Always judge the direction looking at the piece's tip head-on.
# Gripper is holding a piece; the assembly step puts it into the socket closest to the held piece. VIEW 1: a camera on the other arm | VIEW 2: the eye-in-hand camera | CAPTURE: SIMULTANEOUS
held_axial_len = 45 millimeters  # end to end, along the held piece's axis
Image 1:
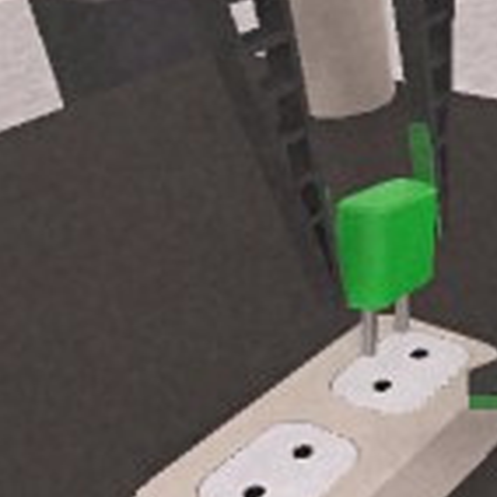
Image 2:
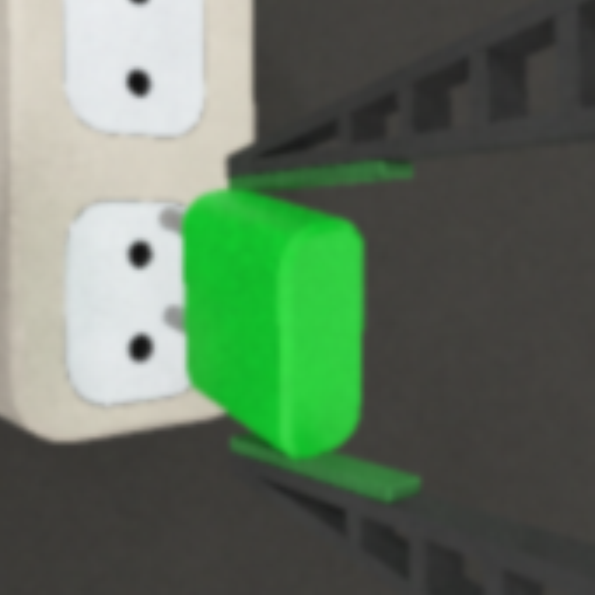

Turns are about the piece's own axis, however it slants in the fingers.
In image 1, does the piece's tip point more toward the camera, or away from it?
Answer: away

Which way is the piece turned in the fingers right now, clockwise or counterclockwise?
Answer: clockwise
